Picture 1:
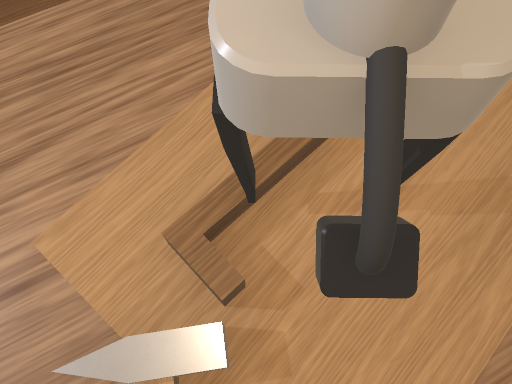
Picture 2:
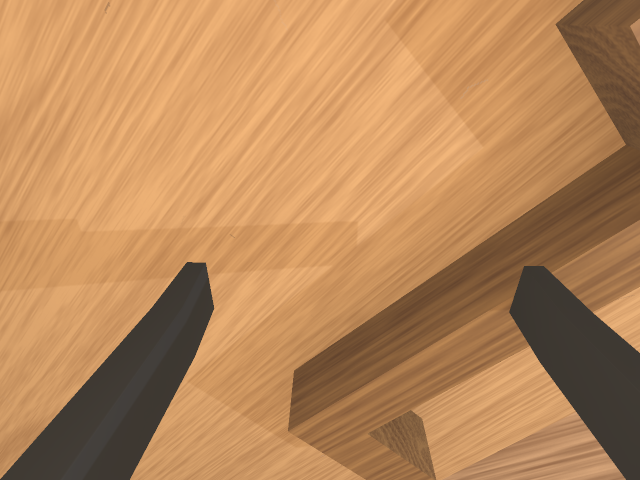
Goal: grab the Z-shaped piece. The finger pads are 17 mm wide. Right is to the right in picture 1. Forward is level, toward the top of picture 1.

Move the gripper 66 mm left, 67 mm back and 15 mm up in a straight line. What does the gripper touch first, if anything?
Nothing
